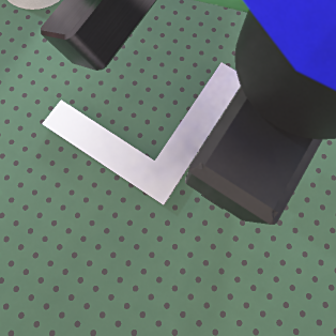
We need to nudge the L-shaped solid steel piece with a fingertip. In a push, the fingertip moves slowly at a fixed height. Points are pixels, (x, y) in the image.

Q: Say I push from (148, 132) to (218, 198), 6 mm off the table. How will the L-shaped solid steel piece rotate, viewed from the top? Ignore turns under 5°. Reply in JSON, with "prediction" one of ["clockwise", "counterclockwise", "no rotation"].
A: {"prediction": "no rotation"}
